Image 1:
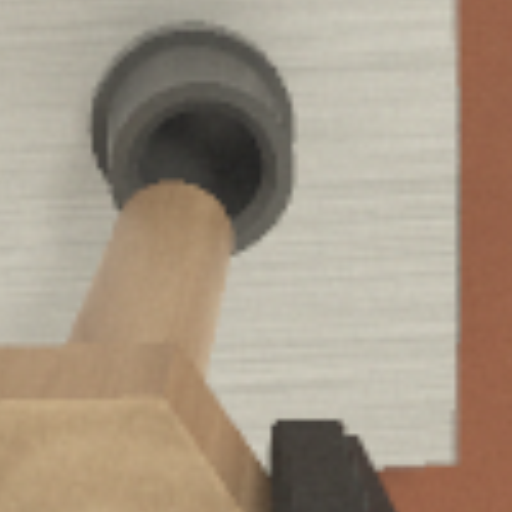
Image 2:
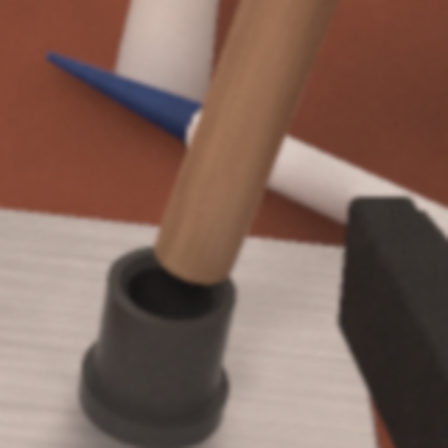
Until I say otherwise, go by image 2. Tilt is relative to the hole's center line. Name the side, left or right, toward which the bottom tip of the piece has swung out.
left

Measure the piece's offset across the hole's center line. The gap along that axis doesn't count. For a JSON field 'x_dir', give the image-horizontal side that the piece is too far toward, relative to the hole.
right

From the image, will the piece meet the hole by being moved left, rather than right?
Yes

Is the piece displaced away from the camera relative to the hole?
Yes

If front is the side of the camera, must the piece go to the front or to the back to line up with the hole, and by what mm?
To the front, 8.0 mm.
